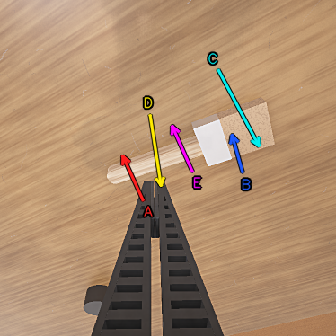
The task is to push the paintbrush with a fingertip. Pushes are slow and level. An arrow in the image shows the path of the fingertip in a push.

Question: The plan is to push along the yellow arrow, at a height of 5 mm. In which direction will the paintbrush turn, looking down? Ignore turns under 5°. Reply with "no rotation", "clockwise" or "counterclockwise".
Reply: counterclockwise
